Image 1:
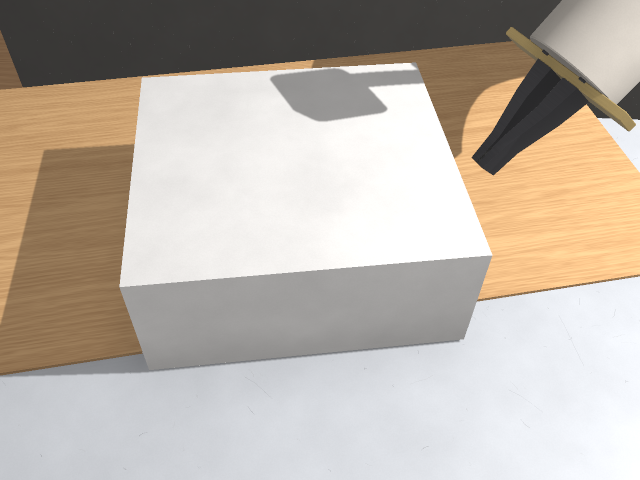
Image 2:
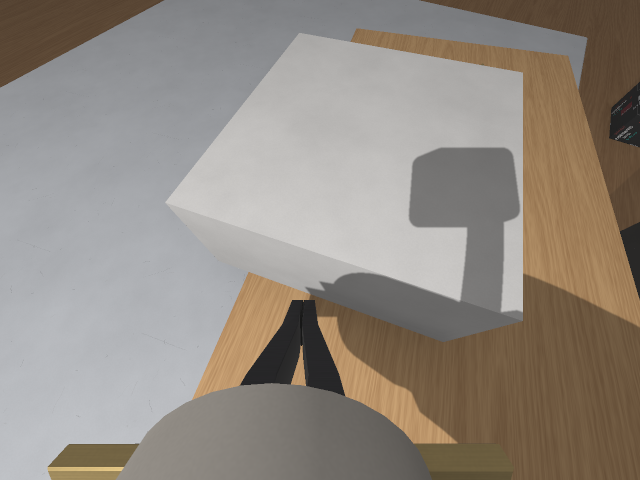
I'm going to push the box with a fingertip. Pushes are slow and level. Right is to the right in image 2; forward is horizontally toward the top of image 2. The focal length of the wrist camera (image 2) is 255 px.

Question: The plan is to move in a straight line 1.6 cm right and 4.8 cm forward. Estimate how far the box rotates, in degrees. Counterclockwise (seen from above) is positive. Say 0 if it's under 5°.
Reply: 0
